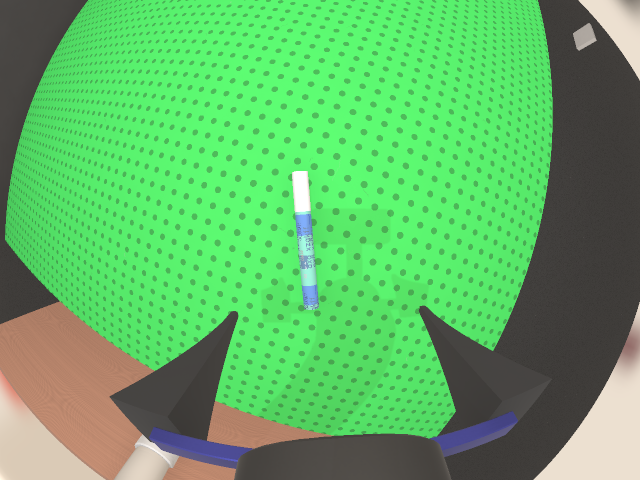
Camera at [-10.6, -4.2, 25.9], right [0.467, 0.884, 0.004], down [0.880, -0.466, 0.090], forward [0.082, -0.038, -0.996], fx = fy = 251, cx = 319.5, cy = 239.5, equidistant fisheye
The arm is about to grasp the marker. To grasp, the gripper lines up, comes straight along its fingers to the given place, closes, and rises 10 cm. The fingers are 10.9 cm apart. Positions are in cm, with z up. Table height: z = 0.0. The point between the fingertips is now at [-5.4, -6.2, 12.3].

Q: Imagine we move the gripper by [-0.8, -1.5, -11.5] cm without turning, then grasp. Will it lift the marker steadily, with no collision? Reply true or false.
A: true

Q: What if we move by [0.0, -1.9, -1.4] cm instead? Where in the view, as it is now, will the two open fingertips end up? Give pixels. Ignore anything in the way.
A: [221, 317] and [385, 315]

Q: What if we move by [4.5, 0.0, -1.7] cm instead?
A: [280, 357] and [429, 347]

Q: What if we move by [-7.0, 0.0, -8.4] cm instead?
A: [230, 212] and [350, 208]

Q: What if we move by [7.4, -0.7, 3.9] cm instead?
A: [284, 445] and [463, 423]

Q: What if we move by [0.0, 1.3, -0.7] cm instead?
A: [258, 301] and [432, 294]

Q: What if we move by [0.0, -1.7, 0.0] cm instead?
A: [216, 324] and [394, 322]

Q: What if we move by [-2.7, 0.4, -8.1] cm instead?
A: [255, 252] and [377, 249]

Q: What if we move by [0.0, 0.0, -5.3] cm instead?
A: [258, 289] and [394, 285]
